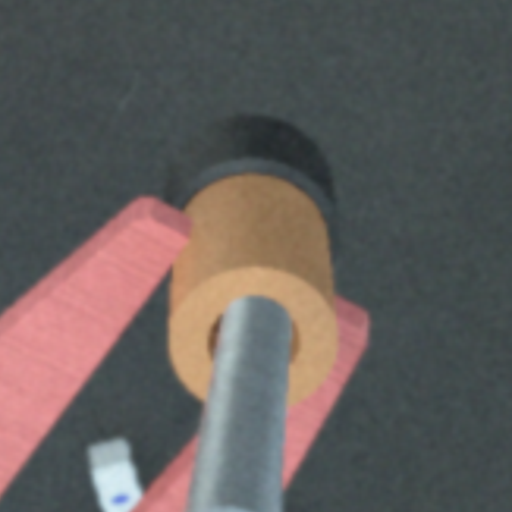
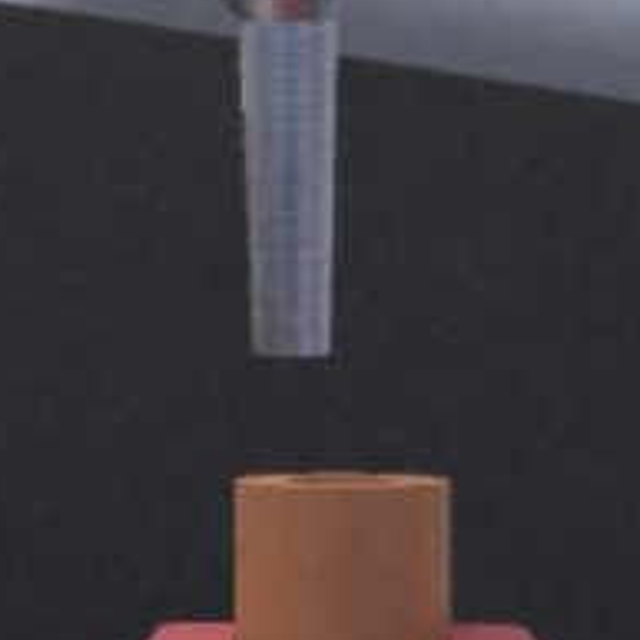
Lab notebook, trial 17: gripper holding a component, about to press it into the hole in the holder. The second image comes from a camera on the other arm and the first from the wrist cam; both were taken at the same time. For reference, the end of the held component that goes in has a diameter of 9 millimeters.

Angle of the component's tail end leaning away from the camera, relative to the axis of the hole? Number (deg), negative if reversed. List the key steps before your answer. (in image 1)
Leading end at (256, 323)
20 mm back along its center line: (239, 459)
If it were straight, that would be at (260, 434)
The difference has a component of 25.5 px farther from the camera
At about 8.87 px/mm, that's 25.5 / 8.87 = 2.9 mm
Its tail end leans asin(2.9 / 20) = 8° that way, so its leading end points closer to the camera
So: +8
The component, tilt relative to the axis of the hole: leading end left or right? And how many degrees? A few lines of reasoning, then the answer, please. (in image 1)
Leading end at (256, 323)
20 mm back along its center line: (239, 459)
If it were straight, that would be at (260, 434)
The difference has a component of 22.3 px left
At about 10.72 px/mm, that's 22.3 / 10.72 = 2.1 mm
Its tail end leans asin(2.1 / 20) = 6° that way, so its leading end points right
So: right, 6°
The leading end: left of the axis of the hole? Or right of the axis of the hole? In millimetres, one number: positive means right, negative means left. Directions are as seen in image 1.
+0.4
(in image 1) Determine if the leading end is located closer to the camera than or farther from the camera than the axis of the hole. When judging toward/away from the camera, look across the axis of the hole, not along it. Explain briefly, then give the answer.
Image 1: leading end at (256, 323), hole at (253, 343)
Image 2: leading end at (292, 350), hole at (342, 480)
Let g be the gap along the axis, d the offset away from image 1's camera, and s the offset to the right in image 1
s ≈ 0.4 mm
In image 1 it looks -2.0 mm out along the axis: 0.52 g + 0.86 d = -2.0
In image 2 it looks 12.1 mm out along the axis: 1.0 g - 0.05 d + 0.03 s = 12.1
Solving: g = 11.6 mm, d = -9.4 mm
So: closer
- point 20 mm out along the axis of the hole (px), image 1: (257, 446)
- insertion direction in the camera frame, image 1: [0.00, -0.66, 0.76]
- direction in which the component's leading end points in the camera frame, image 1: [0.10, -0.76, 0.65]
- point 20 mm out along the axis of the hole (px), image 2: (341, 256)
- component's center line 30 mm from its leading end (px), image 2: (287, 31)
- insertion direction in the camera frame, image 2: [0.00, 1.00, -0.09]
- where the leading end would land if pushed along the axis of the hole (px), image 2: (291, 474)
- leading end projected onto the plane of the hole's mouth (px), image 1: (254, 268)
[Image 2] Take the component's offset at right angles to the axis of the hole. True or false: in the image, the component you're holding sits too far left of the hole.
True
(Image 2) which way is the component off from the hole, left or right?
left
